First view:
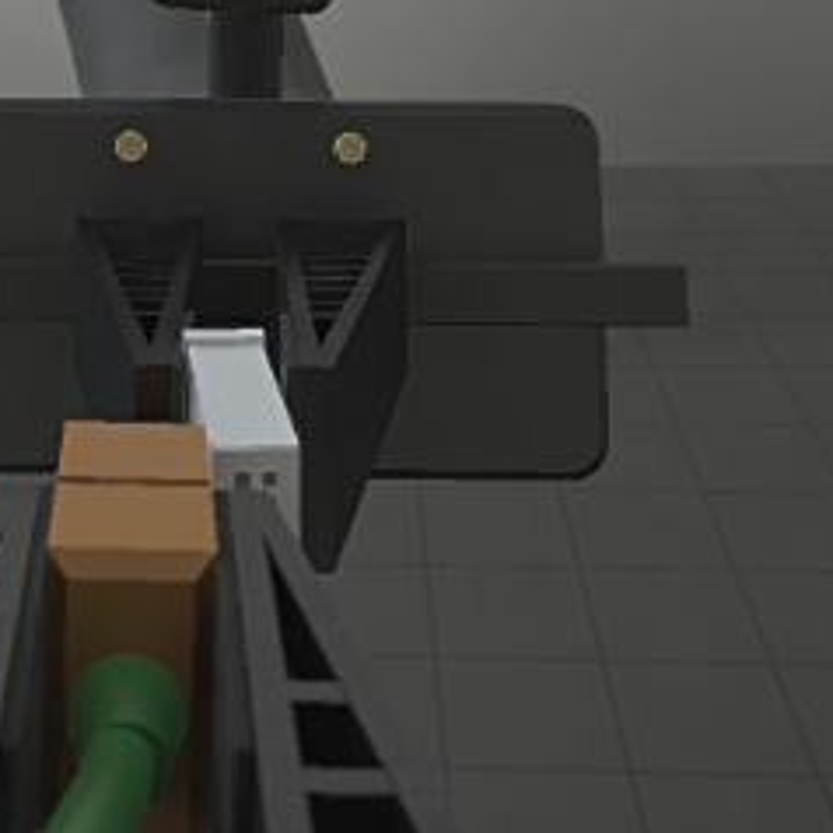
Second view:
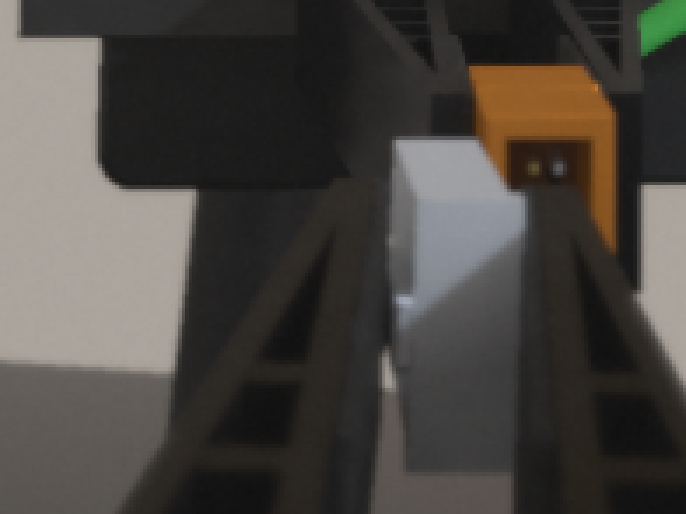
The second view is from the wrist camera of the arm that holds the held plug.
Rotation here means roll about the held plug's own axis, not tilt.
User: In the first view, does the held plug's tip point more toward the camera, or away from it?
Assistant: Toward
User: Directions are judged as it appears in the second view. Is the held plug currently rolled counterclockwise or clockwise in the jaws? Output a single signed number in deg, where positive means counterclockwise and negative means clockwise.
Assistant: 0
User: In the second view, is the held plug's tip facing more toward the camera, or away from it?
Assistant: Away
